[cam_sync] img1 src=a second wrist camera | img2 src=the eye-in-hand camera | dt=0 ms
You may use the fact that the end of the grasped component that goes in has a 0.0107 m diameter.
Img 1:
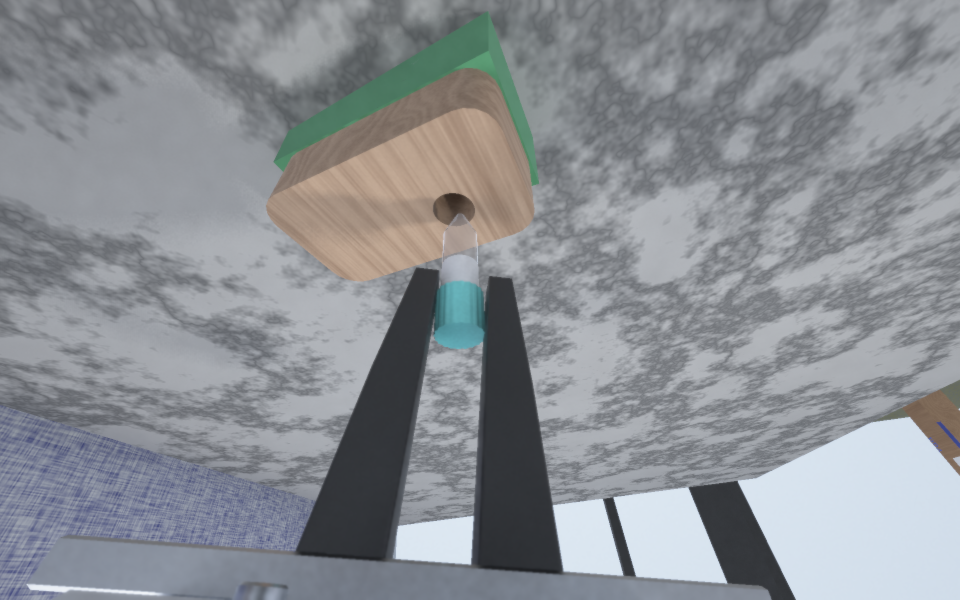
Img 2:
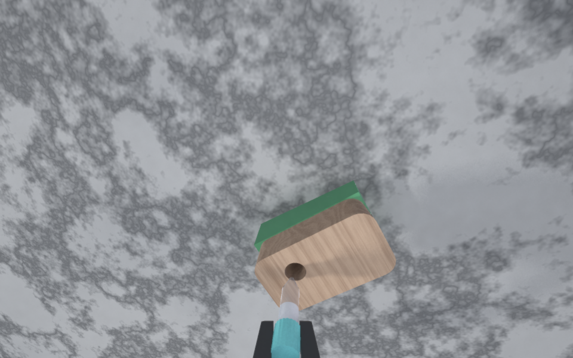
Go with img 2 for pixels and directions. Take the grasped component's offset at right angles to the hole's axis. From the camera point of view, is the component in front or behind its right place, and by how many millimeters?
Behind, 1.7 mm
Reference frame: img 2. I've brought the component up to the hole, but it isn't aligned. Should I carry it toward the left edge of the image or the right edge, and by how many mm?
The right edge, 2.3 mm
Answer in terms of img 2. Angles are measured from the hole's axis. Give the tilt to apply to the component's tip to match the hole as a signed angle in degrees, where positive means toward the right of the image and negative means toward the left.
-2.1°
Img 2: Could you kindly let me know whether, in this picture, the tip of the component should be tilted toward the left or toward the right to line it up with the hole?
The tip should be tilted toward the left.
